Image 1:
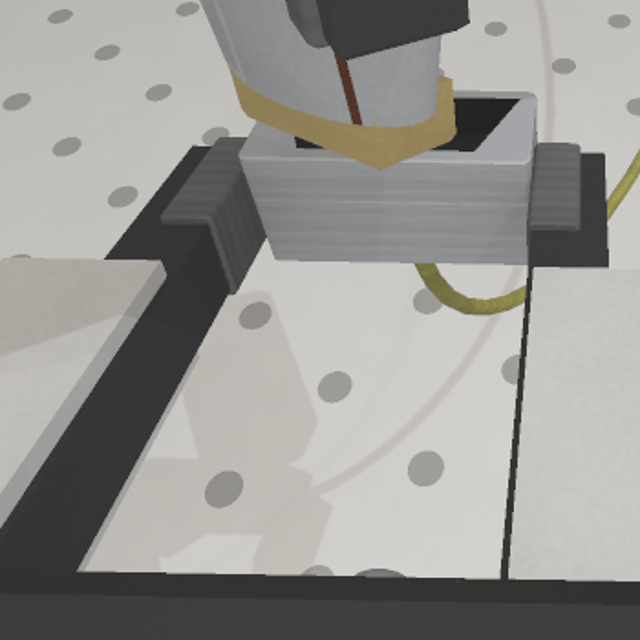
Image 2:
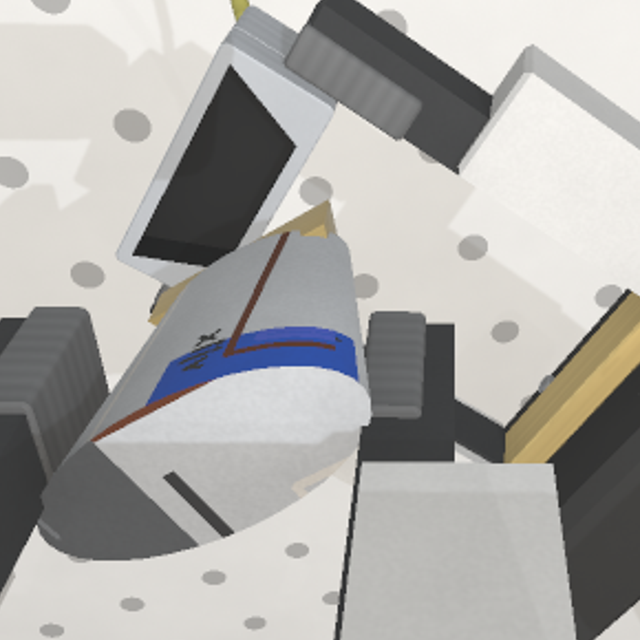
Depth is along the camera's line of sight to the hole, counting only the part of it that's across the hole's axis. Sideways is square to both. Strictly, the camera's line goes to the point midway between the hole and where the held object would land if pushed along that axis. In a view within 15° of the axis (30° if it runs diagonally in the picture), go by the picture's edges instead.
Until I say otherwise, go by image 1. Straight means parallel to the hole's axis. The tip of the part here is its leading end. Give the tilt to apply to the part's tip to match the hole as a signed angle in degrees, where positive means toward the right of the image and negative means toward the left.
+2°
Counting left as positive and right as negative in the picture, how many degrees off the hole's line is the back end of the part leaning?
-2°
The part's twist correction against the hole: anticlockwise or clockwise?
The twist correction is anticlockwise.
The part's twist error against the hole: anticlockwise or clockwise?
The twist error is clockwise.
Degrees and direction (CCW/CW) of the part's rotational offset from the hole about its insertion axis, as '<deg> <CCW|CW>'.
27 CW
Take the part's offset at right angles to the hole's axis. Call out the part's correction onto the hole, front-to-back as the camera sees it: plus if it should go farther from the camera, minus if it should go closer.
+10.5 mm
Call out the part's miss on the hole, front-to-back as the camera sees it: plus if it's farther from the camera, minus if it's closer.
-10.5 mm
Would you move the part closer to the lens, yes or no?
No
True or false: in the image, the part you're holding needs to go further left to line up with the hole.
False
